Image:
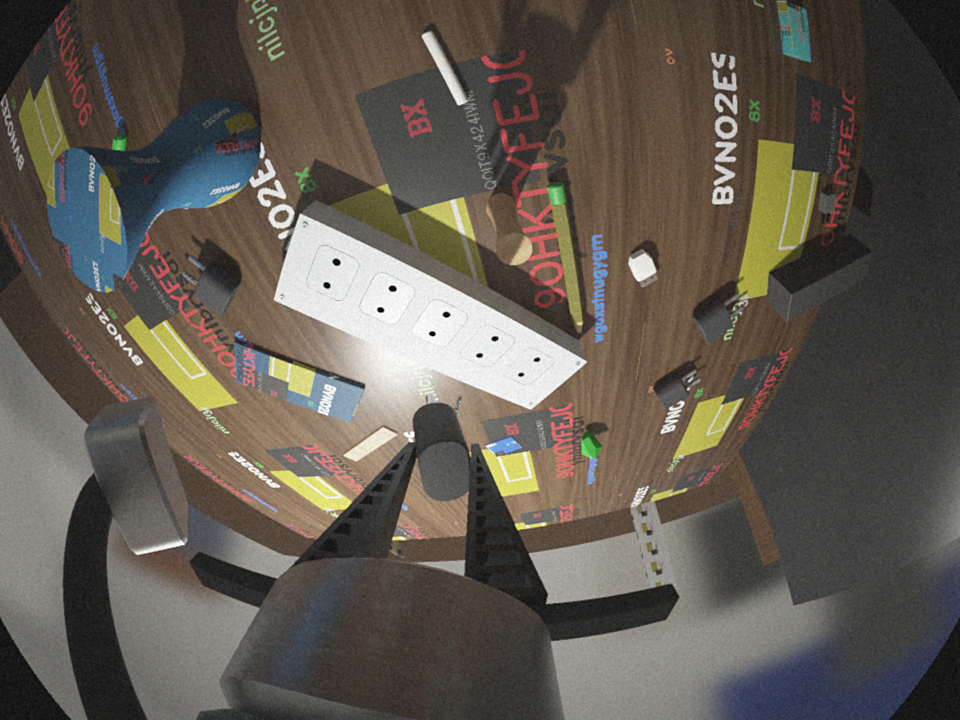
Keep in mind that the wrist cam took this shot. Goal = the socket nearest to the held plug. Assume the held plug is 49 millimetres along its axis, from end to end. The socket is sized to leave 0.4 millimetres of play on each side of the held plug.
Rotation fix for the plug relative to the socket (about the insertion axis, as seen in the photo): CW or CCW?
CW
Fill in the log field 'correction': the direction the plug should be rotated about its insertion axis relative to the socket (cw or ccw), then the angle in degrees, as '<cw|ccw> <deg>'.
cw 34
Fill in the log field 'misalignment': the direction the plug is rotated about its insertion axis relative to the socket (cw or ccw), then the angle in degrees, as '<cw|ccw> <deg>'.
ccw 34
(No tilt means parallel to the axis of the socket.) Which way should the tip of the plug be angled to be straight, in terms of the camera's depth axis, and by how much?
Toward the camera, 23°
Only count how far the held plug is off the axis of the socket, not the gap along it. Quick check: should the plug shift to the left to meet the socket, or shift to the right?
It should shift to the right.
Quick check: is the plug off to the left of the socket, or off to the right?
It's off to the left.
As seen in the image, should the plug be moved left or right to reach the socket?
Right
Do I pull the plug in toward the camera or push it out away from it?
Pull it in toward the camera, 3.5 mm.
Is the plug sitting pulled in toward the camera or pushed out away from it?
Pushed out away from the camera, 3.5 mm.
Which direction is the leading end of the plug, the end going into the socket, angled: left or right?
left
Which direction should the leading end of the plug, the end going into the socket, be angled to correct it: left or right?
right
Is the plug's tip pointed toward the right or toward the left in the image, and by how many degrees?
Toward the left, 9°
